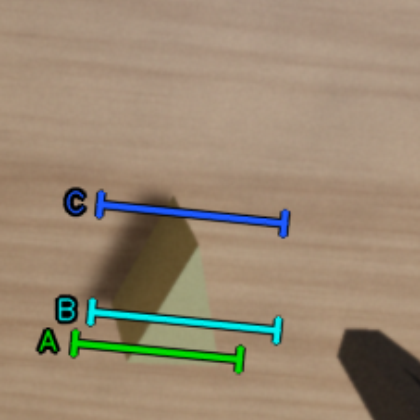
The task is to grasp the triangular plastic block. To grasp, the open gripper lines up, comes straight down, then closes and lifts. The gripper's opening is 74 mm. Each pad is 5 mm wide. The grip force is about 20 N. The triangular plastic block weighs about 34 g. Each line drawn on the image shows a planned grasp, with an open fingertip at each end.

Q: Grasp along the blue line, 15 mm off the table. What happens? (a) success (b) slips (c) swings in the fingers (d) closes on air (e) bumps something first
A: a
